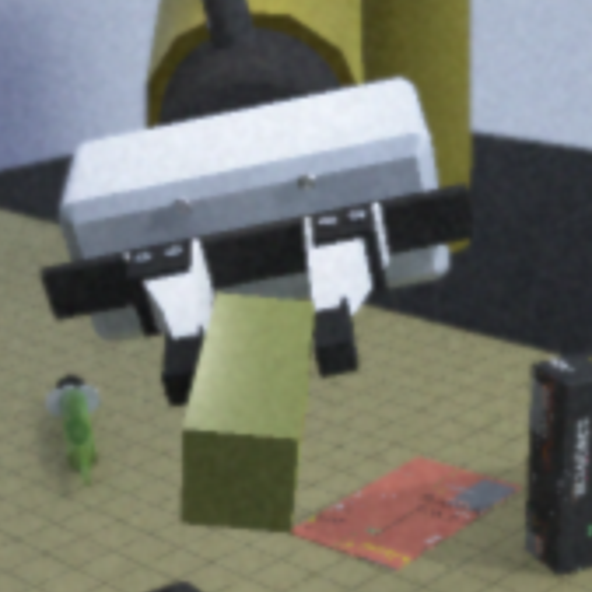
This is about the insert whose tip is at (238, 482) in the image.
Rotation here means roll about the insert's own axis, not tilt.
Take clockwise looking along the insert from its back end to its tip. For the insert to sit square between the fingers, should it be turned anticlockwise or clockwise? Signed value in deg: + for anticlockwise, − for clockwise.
-15
